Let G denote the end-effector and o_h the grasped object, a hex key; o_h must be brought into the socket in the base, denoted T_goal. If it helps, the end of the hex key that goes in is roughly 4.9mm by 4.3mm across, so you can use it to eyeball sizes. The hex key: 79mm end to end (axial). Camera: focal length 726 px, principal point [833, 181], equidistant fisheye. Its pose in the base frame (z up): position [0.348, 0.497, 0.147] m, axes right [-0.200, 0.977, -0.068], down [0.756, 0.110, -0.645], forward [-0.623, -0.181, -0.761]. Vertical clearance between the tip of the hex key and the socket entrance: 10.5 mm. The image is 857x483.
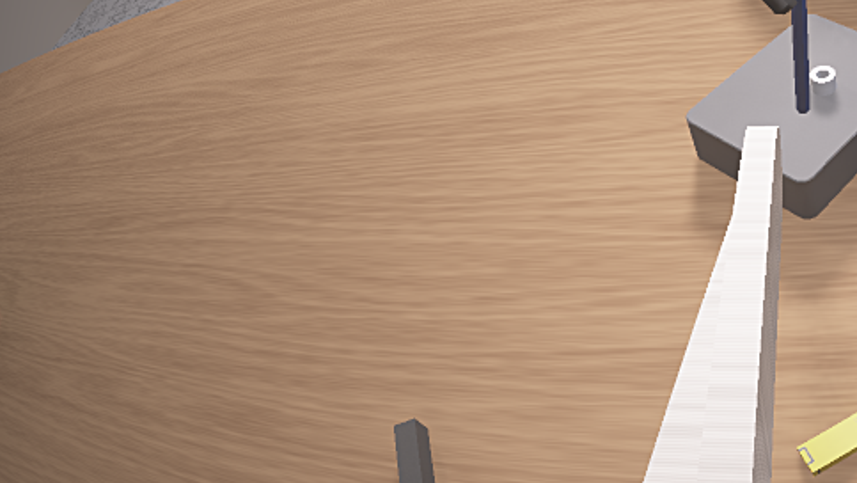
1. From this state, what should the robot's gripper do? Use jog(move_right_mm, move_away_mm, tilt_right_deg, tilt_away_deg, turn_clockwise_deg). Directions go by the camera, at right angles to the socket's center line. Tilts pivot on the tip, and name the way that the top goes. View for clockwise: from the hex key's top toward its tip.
jog(8.5, 29.4, -4, -5, 3)
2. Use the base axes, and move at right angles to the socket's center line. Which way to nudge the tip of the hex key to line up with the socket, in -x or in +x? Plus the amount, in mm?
31 mm -x
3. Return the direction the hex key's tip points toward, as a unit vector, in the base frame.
[0.10, -0.04, -0.99]
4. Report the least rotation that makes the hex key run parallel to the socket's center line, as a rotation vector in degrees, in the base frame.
[2, 6, 0]
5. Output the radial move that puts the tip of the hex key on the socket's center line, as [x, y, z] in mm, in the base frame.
[-30.6, -0.7, 0.0]
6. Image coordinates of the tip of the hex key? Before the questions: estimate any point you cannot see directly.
[803, 109]
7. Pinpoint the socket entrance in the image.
[822, 74]
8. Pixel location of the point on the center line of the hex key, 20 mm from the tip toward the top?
[801, 62]
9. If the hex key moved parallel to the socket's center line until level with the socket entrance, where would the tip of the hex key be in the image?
[806, 131]
